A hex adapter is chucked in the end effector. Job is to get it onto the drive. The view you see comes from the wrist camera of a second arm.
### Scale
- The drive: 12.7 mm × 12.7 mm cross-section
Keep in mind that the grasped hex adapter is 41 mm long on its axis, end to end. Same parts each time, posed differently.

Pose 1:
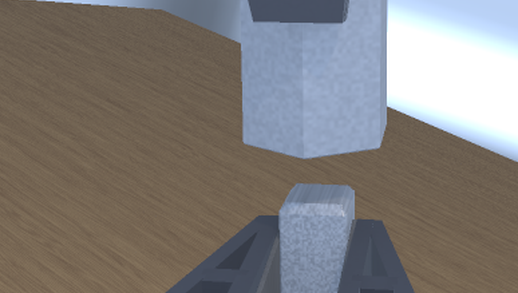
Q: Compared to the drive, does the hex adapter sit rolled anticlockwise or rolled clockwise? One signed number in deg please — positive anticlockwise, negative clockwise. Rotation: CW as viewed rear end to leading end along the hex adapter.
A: 0

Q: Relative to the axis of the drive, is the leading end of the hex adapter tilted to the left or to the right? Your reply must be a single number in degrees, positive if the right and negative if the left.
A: 0

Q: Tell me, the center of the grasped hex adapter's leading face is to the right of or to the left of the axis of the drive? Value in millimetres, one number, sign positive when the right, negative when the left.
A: 0

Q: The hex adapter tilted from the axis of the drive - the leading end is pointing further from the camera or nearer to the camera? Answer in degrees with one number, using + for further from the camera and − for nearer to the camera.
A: 0

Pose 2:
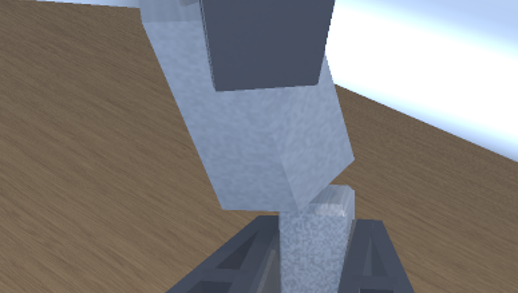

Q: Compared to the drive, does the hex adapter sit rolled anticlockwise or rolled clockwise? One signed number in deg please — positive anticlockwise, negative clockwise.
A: 22

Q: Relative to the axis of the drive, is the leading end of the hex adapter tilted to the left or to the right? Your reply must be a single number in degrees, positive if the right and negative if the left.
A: 13

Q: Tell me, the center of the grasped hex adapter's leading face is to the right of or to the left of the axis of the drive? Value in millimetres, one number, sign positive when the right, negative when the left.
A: -7

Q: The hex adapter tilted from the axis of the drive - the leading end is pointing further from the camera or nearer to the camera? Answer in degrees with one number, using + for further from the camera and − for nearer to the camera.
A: 25

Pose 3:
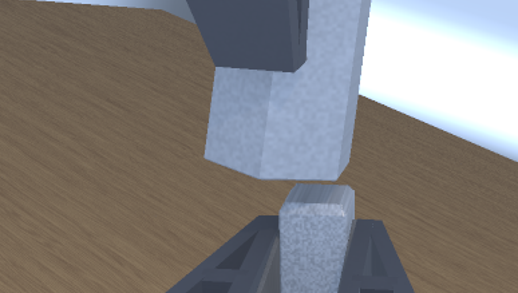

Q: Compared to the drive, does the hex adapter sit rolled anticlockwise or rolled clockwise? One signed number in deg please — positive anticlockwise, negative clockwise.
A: -2

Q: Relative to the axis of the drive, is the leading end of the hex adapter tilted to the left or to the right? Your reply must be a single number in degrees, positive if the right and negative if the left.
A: -8

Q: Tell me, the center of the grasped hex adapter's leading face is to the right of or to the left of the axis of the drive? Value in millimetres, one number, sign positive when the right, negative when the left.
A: -7

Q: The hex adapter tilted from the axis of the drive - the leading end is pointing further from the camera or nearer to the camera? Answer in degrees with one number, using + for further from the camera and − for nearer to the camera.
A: -5

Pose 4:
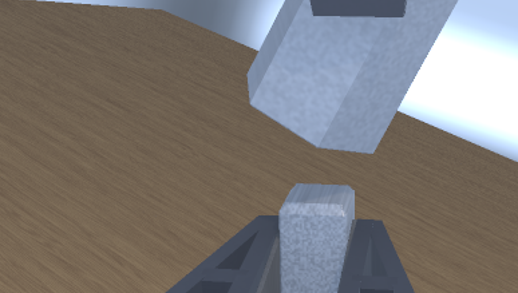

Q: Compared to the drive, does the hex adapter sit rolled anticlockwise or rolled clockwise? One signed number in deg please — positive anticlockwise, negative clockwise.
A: 18

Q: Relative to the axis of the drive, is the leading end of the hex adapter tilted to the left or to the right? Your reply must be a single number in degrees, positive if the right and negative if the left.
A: -27

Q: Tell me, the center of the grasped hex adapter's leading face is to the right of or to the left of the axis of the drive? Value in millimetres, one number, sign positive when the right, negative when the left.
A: -2

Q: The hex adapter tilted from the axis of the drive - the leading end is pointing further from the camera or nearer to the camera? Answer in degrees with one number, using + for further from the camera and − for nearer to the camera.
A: 5

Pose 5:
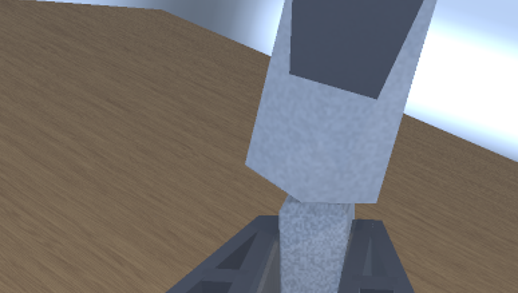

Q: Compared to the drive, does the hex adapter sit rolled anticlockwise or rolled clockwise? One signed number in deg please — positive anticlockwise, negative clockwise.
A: 0

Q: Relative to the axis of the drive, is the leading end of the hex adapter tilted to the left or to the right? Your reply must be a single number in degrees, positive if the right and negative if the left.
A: -14

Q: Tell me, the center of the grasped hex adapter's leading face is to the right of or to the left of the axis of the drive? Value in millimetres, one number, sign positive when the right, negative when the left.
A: 0

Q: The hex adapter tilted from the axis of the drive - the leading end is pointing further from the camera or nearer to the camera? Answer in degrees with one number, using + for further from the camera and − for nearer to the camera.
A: 9

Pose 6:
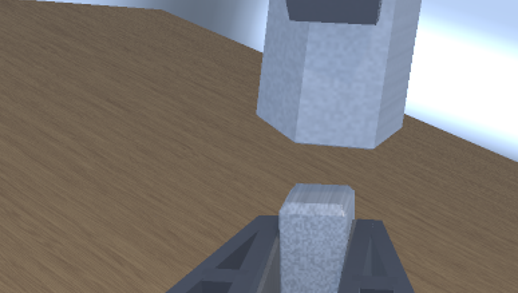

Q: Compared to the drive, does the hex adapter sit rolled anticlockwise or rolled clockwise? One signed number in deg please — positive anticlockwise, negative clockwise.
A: -17

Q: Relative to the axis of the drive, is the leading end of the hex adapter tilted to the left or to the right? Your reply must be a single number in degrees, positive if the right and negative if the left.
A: -8

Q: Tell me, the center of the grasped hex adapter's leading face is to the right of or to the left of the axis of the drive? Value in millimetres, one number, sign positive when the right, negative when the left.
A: 2

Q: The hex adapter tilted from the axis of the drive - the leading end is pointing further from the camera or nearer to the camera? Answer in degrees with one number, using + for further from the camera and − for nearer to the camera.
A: 4
